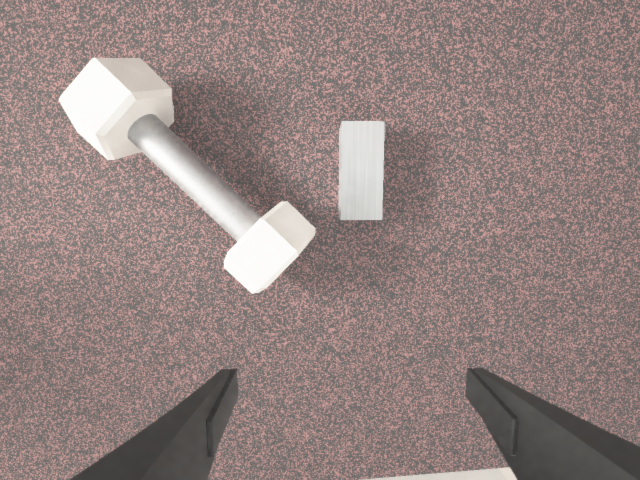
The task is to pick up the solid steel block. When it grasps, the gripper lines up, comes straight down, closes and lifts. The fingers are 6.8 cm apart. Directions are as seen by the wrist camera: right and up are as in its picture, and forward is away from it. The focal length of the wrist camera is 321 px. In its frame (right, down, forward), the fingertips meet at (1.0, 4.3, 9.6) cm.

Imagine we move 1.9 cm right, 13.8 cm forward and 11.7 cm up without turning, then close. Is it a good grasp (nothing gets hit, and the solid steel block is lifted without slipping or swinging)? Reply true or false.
true
